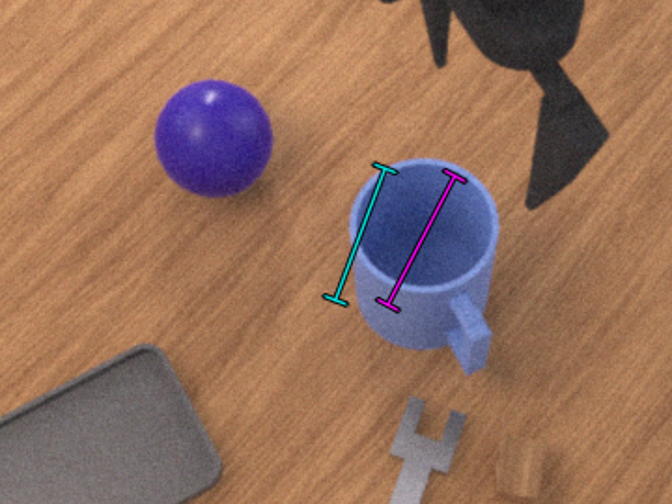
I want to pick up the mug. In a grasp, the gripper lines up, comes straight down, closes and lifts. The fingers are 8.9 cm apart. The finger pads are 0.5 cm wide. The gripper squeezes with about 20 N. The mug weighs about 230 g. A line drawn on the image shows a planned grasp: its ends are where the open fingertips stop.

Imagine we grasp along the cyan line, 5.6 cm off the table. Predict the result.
It slips out as the fingers close.
